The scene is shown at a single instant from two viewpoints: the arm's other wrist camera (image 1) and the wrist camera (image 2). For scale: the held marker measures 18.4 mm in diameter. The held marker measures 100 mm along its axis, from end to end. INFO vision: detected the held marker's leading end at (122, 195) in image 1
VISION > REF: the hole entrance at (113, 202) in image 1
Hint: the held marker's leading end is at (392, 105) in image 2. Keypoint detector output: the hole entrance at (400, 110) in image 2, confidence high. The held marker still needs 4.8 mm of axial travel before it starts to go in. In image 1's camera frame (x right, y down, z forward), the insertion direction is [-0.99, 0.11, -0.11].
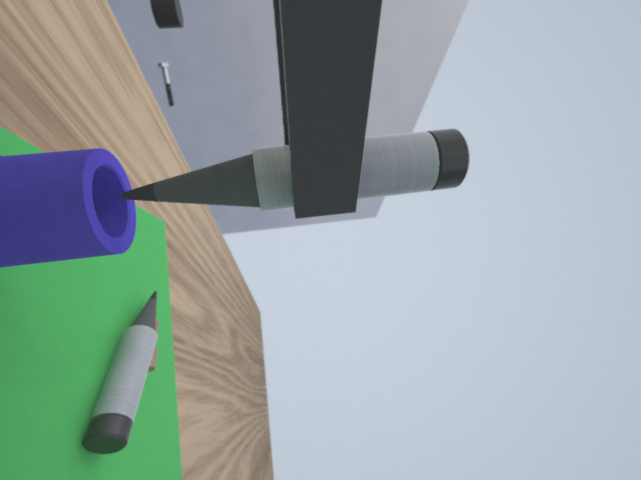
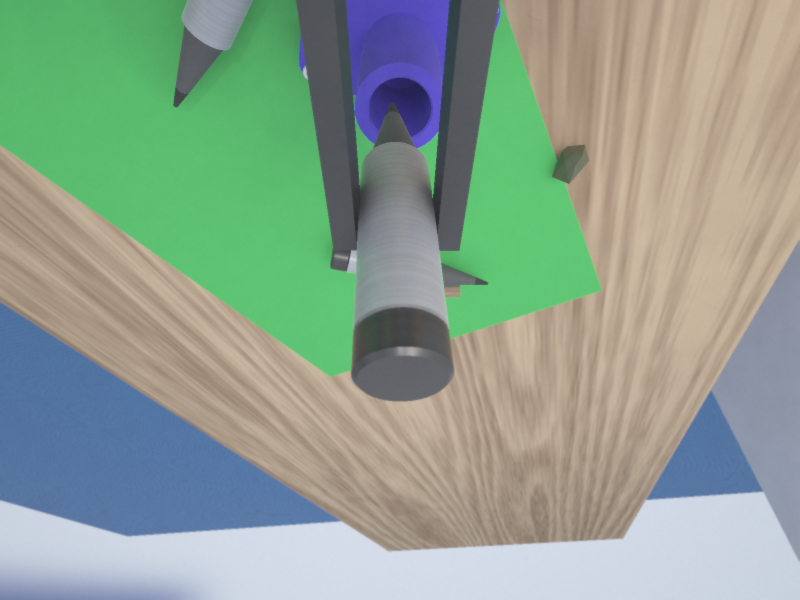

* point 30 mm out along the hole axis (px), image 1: (217, 192)
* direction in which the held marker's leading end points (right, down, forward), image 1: [-0.98, 0.14, -0.13]
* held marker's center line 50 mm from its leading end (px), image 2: (396, 202)
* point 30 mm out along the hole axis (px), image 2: (400, 160)
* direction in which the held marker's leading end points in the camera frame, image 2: [-0.03, -0.77, 0.64]
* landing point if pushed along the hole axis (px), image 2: (392, 98)
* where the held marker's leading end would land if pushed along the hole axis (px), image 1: (104, 197)

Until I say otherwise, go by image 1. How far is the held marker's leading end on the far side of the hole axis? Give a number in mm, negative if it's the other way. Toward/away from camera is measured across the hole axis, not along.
-4.6

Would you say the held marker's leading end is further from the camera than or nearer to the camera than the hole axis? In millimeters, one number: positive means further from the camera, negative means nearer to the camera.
-4.6

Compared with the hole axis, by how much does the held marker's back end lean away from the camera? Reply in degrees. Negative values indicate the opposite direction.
1
